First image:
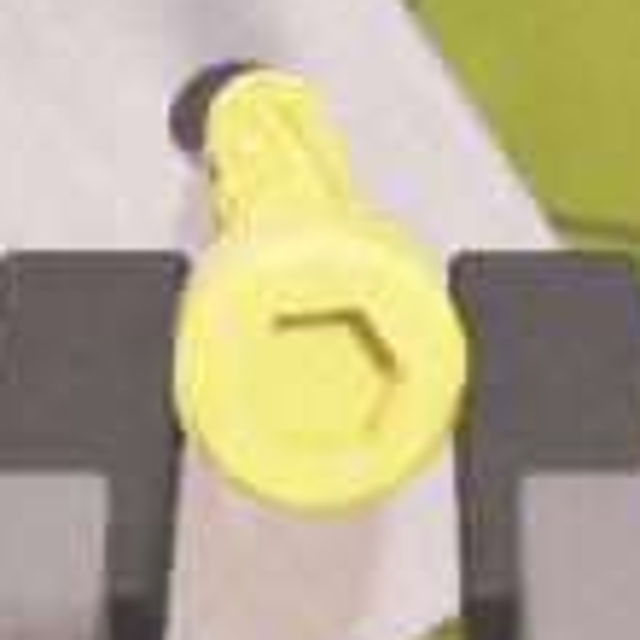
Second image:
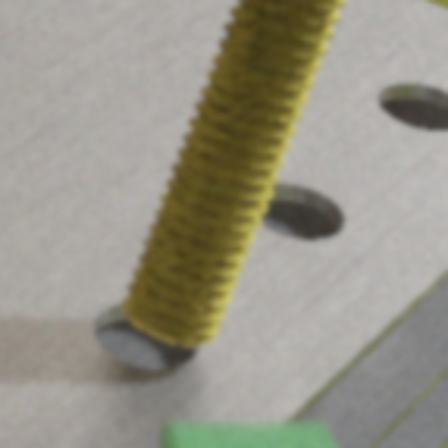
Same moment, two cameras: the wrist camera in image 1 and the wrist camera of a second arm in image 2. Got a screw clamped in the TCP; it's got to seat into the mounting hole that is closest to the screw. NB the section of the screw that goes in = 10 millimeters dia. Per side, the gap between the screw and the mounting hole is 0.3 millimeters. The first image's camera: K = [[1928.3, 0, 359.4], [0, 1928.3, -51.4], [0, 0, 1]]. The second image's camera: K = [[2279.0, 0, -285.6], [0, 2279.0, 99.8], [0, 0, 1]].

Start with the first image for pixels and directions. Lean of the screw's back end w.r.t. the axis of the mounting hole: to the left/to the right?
Left
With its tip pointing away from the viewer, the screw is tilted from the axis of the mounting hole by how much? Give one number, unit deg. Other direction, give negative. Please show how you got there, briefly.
Tip at (265,126)
50 mm back along its center line: (313,340)
If it were straight, that would be at (425,522)
The difference has a component of 189.4 px toward the viewer
At about 14.08 px/mm, that's 189.4 / 14.08 = 13.5 mm
Its back end leans asin(13.5 / 50) = 16° that way, so its tip points away from the viewer
Answer: 16
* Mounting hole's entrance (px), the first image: (231,118)
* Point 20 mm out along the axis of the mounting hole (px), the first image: (277,242)
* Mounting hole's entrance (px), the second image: (146,335)
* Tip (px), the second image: (168,322)
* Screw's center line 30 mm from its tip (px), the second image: (272,45)
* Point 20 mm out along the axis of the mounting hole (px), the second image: (181,170)
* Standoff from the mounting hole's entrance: 3.2 mm
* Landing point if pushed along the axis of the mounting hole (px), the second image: (162,348)
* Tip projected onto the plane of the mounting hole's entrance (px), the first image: (258,108)
